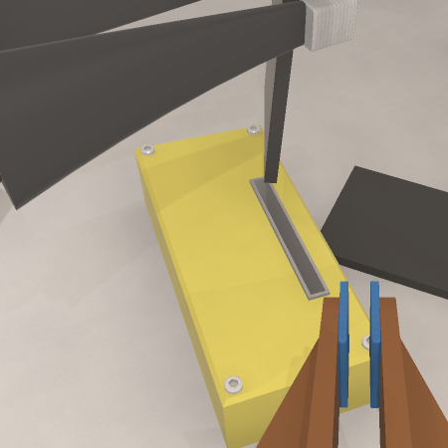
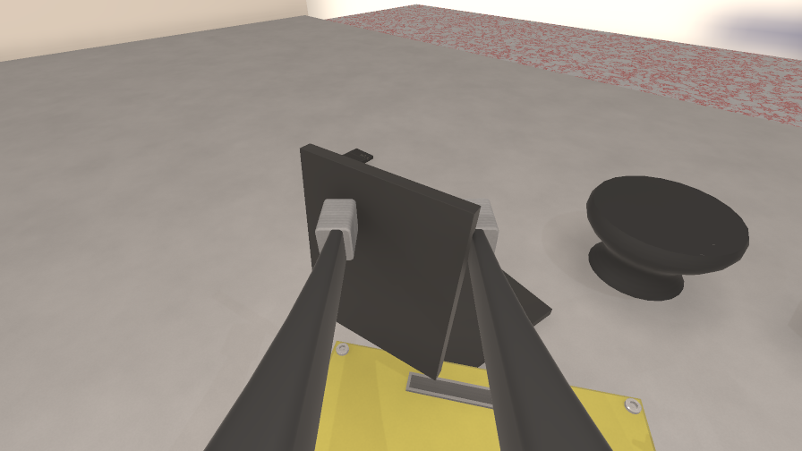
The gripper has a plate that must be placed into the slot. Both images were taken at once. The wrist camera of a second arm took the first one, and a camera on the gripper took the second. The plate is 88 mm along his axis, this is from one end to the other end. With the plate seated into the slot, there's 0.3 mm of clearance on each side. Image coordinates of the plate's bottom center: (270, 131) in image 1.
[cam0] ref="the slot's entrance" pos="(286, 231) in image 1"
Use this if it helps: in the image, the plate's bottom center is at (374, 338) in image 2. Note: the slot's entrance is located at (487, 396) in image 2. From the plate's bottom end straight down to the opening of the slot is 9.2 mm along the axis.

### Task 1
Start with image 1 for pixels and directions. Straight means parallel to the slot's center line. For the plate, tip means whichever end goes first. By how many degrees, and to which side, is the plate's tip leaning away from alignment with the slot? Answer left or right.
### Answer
4 degrees, left
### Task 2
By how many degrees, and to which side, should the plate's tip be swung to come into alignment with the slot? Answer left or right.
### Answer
4 degrees, right
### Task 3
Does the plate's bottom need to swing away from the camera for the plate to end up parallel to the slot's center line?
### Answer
no
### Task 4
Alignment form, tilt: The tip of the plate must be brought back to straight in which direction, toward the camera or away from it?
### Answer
The tip must be brought back 3° toward the camera.
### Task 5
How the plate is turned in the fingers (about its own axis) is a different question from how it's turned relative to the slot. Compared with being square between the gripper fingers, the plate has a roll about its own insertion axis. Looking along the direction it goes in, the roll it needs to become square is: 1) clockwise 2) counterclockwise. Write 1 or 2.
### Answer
2
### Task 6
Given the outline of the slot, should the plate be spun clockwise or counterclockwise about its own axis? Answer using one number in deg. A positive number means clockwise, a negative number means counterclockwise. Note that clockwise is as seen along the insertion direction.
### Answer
-19
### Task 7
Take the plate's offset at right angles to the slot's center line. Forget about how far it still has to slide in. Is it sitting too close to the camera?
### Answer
No
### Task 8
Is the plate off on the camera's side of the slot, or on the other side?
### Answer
the other side
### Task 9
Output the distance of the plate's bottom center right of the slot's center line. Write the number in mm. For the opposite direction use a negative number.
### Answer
-8
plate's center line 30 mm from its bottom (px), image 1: (276, 72)
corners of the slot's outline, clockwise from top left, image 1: (253, 180), (266, 177), (325, 290), (310, 294)
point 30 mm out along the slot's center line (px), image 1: (288, 174)
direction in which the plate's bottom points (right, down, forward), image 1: [-0.14, 0.58, 0.81]
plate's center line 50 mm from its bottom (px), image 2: (378, 260)
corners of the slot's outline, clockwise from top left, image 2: (411, 374), (568, 406), (570, 420), (409, 387)
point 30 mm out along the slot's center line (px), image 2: (497, 358)
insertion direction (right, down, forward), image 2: [0.01, 0.78, 0.63]
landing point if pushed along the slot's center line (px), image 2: (375, 349)
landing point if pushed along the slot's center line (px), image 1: (270, 147)
